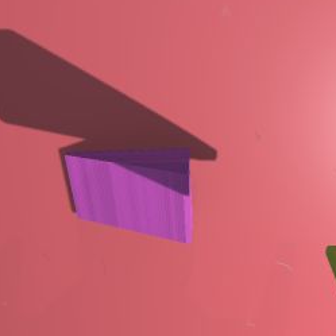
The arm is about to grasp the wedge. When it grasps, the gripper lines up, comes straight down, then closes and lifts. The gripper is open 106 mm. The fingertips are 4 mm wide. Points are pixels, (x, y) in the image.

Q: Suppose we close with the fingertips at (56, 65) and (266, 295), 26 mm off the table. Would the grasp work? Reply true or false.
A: false
